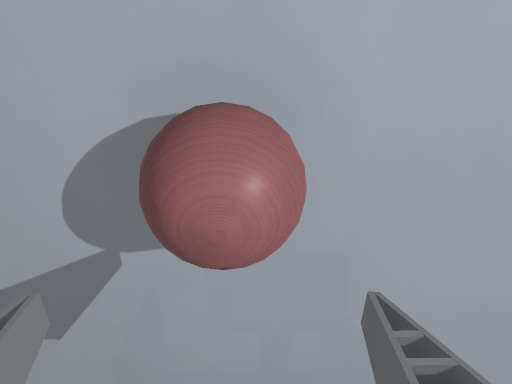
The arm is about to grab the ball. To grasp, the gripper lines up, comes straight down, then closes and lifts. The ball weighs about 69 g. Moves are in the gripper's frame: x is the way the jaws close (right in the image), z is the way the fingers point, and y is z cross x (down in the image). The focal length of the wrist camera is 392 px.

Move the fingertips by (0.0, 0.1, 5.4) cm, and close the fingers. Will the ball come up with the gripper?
Yes

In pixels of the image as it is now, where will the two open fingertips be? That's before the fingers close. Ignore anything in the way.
(111, 195) and (324, 195)

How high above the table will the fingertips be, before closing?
3.4 cm
